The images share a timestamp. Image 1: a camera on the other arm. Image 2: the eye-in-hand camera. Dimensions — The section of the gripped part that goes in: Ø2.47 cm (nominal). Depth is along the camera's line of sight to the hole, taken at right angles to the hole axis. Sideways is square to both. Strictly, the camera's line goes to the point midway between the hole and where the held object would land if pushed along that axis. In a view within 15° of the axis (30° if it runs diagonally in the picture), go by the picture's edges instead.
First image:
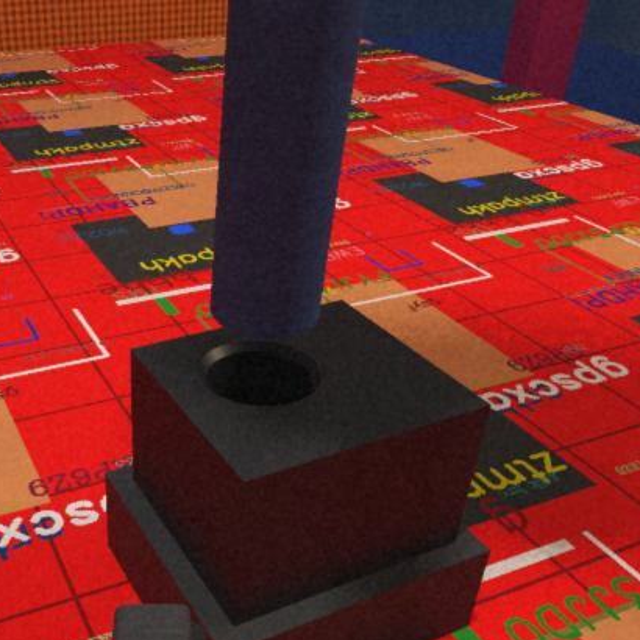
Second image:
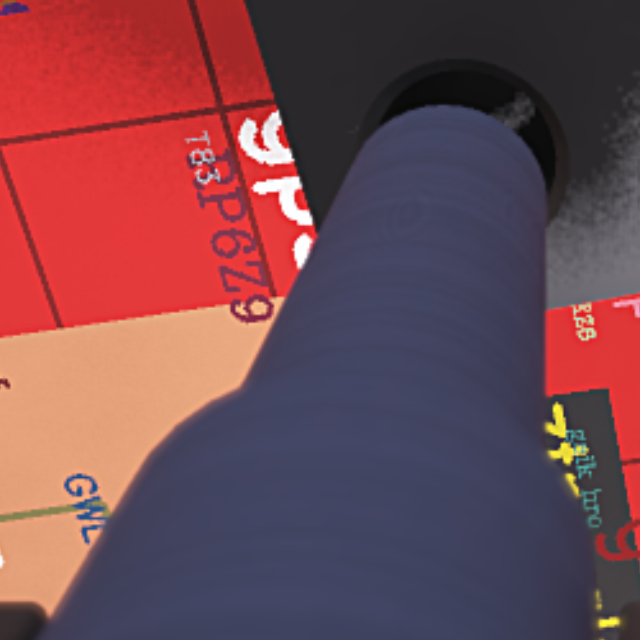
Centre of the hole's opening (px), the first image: (259,371)
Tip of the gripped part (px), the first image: (264,309)
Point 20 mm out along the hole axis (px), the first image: (265,295)
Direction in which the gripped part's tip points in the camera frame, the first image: [-0.02, 0.81, 0.58]
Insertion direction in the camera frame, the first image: [-0.01, 0.84, 0.54]
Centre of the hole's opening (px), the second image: (463,163)
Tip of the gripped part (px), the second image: (447,201)
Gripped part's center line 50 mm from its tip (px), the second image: (405,380)
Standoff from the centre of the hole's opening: 16.4 mm
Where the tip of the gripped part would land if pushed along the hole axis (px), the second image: (463,163)
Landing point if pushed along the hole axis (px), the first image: (259,371)
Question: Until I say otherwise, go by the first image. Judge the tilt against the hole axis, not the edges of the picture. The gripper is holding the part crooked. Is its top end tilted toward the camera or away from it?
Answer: toward
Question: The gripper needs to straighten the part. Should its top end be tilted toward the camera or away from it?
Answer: away
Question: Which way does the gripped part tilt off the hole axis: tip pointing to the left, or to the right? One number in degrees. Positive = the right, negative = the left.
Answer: -1
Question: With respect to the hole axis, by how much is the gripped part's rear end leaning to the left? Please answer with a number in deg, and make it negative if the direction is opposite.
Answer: -1
